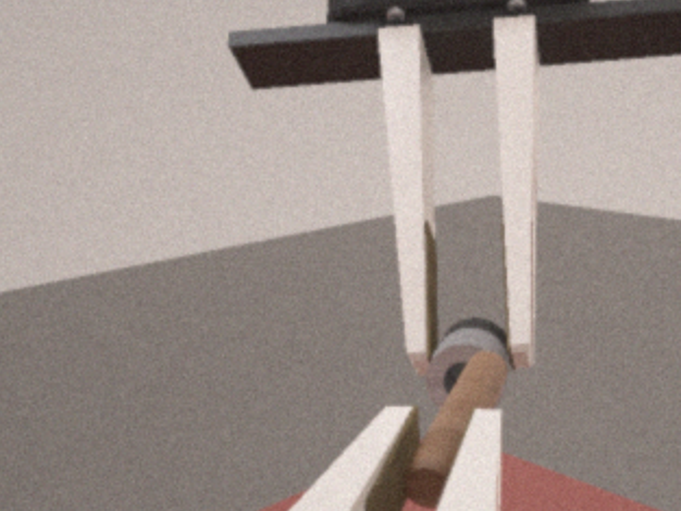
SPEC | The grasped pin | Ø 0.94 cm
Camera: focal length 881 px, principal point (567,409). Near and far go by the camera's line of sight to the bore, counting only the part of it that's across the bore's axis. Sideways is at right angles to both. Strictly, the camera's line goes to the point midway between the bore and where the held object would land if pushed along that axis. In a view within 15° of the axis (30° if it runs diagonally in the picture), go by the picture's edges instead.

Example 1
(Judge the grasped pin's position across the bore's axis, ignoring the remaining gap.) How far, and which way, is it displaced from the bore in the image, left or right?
4 mm right

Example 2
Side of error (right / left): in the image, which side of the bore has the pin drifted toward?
Right

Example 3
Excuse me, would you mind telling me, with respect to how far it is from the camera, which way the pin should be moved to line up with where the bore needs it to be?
Farther from the camera

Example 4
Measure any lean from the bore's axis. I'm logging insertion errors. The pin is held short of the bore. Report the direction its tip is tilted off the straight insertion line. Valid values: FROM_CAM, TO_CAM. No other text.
TO_CAM

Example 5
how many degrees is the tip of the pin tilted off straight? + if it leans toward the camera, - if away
+2°

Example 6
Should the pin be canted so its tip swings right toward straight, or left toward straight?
Left

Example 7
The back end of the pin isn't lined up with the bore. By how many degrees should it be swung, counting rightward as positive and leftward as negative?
+3°
